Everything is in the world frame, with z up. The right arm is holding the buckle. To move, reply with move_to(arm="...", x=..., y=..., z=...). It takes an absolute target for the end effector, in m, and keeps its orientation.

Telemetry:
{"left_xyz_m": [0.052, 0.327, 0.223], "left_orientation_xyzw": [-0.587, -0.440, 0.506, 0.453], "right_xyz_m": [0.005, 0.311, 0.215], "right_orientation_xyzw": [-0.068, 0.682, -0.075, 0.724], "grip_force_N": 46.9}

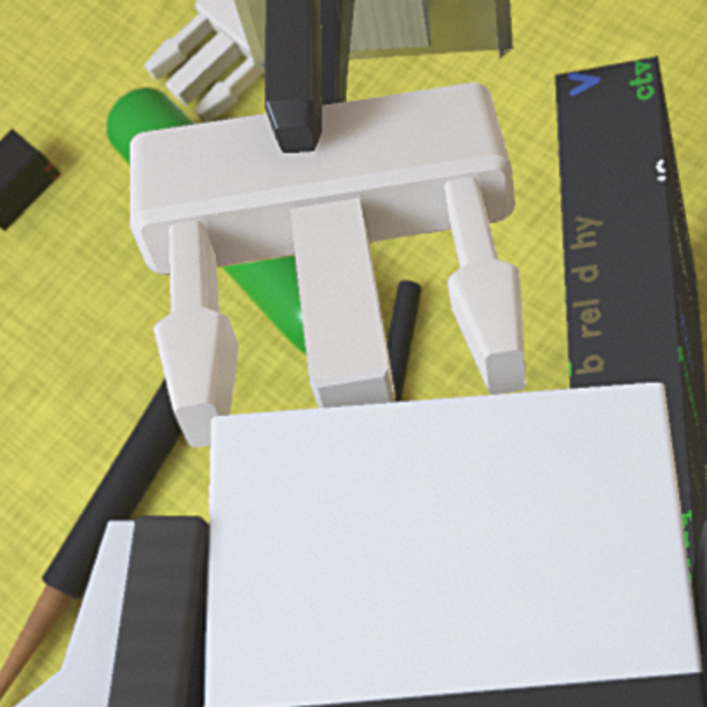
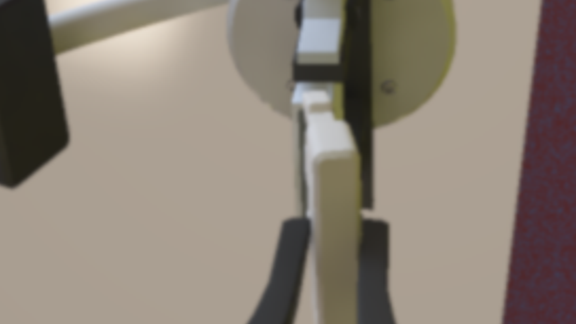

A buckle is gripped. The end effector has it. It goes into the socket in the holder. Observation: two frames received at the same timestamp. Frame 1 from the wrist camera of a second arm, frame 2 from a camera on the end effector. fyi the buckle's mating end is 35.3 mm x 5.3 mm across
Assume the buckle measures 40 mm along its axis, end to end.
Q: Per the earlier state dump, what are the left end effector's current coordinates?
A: [0.052, 0.327, 0.223]
